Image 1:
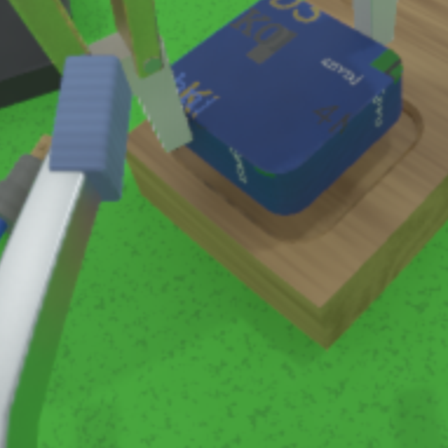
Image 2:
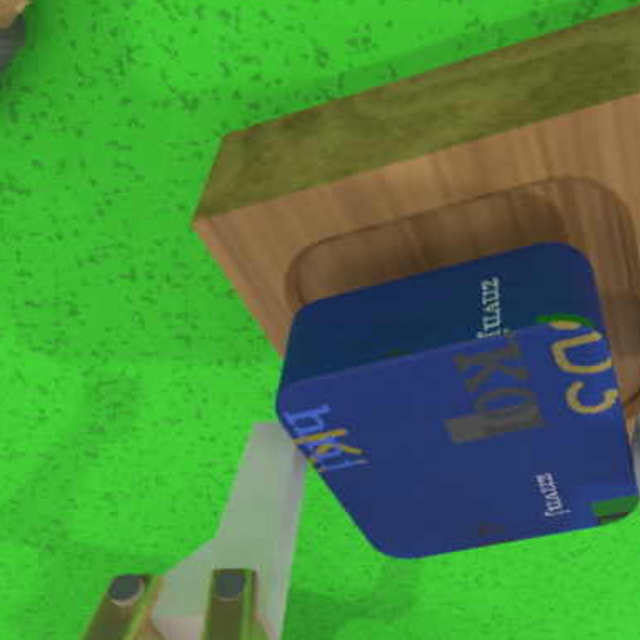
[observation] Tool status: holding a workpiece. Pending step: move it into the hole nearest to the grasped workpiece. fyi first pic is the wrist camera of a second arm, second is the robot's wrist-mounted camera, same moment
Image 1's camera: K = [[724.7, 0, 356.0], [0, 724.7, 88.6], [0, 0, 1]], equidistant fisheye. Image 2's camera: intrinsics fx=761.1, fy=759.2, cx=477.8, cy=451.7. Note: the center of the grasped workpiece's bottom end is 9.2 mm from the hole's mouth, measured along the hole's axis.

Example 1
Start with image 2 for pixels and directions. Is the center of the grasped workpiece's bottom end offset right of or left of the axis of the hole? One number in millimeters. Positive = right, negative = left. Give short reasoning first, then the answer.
Leading end at (470, 381), hole at (483, 346)
Gap along the axis ≈ 9.2 mm
Pushed straight in, it lands at (469, 349)
Its miss has a component of 14.7 px left
Scale that way ≈ 4.93 px/mm
Offset = 14.7 / 4.93 = 3.0 mm
=> -3.0
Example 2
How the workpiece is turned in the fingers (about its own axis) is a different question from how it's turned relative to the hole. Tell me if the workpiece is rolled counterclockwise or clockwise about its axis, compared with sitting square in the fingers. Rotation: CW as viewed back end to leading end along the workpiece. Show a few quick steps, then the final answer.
Across its leading end, its midline runs from (342, 409) to (607, 350)
Square in the fingers, that would run from (331, 383) to (607, 378)
So it's rolled about 16° counterclockwise
=> counterclockwise
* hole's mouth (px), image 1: (295, 132)
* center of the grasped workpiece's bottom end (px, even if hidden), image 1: (285, 118)
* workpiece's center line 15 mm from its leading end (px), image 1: (280, 85)
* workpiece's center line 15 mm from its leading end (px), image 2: (471, 439)
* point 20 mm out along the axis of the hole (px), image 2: (487, 419)
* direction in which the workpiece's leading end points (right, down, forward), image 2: [-0.02, -0.77, 0.64]
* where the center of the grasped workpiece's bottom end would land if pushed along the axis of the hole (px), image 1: (288, 137)
